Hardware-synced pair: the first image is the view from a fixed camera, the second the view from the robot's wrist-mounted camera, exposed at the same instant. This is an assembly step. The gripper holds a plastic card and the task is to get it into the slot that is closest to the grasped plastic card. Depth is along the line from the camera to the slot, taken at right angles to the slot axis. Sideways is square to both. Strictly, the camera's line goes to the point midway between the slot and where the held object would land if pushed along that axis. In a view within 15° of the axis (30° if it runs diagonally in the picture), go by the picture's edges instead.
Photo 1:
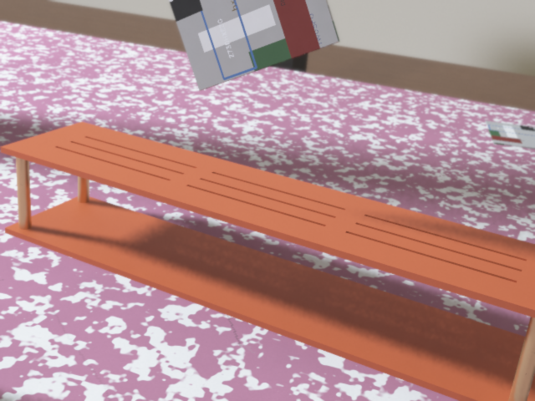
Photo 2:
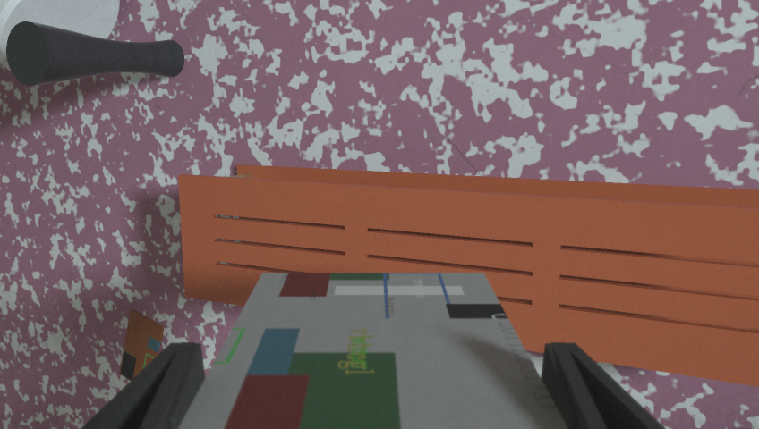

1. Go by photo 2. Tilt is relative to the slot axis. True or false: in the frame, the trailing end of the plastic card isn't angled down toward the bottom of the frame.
False
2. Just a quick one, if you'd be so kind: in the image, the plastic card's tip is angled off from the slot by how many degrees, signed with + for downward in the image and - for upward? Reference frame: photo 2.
-14°
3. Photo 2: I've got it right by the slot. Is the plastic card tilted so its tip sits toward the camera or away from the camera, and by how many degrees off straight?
Tip away from the camera, 23°
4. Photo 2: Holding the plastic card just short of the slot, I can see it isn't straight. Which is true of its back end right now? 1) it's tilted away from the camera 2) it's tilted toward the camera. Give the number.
2
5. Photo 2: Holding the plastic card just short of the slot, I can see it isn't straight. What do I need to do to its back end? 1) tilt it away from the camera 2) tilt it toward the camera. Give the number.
1
